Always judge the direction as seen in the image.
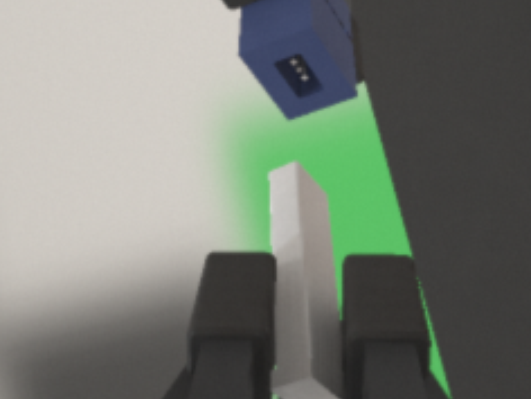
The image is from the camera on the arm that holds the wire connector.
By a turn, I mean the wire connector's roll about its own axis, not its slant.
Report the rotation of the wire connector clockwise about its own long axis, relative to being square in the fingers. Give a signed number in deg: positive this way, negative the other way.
-29
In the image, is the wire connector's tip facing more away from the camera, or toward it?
away
